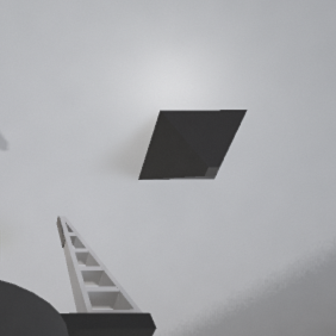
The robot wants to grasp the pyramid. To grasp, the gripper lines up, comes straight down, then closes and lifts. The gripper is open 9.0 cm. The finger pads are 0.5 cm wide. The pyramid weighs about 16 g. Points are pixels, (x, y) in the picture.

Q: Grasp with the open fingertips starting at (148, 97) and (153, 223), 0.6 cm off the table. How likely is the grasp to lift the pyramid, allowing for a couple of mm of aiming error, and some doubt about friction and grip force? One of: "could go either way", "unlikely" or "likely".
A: unlikely
